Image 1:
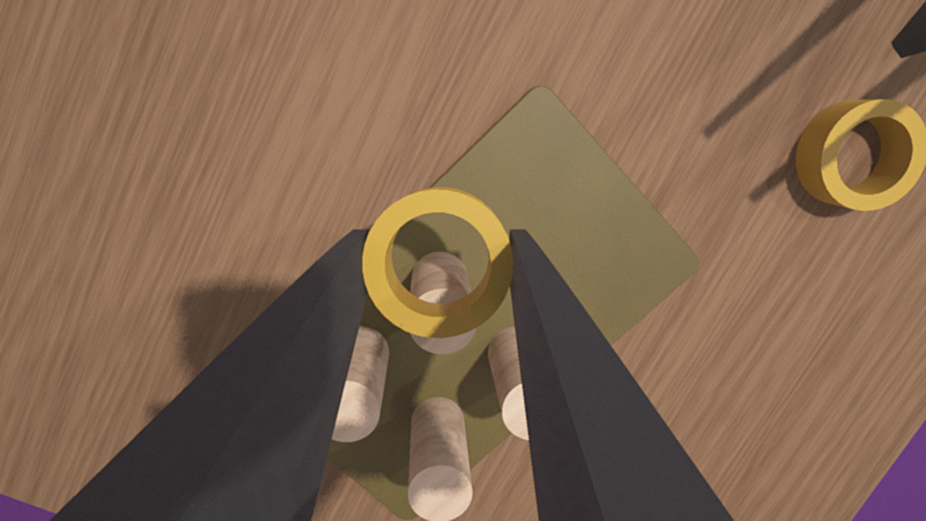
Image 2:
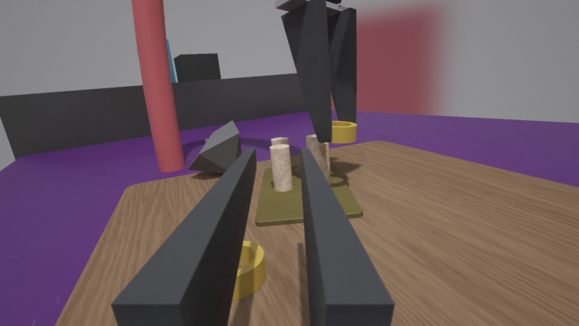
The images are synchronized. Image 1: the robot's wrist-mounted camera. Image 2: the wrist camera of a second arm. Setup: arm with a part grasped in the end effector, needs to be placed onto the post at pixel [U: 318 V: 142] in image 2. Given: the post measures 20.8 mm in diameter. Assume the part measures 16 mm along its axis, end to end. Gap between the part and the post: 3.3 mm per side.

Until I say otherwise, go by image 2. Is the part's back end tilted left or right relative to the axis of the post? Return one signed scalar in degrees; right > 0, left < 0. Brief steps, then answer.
Leading end at [336, 139]
10 mm back along its center line: [336, 129]
If it were straight, that would be at [335, 129]
The difference has a component of 1.1 px right
At about 1.02 px/mm, that's 1.1 / 1.02 = 1.1 mm
Its back end leans asin(1.1 / 10) = 6° that way, so its leading end points left
Final answer: 6
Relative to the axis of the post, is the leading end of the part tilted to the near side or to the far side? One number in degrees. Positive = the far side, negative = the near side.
0
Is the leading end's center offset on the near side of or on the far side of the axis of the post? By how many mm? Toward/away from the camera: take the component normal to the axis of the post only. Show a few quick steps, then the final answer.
Image 2: leading end at [336, 139], post at [318, 142]
Image 1: leading end at [440, 256], post at [442, 321]
Let g be the gap along the axis, d the offset away from image 2's camera, and s the offset to the right in image 2
s ≈ 18.0 mm
In image 2 it looks 2.3 mm out along the axis: 0.98 g + 0.21 d - 0.01 s = 2.3
In image 1 it looks 0.5 mm across the axis (right is positive): -0.84 d - 0.54 s = 0.5
Solving: g = 5.1 mm, d = -12.2 mm
Final answer: near side, 12.2 mm
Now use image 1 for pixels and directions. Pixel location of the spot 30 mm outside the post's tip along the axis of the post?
[445, 363]
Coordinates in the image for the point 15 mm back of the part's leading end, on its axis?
[437, 264]
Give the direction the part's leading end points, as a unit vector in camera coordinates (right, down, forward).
[0.00, -0.16, 0.99]
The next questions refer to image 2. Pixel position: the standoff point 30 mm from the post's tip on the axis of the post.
[316, 114]
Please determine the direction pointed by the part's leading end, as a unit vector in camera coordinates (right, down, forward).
[-0.01, 0.96, 0.29]
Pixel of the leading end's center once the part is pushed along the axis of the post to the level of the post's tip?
[336, 144]
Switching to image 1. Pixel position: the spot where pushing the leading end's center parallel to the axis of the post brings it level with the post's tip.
[439, 251]
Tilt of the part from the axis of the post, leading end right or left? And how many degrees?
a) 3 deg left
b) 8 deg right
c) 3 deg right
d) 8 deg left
c
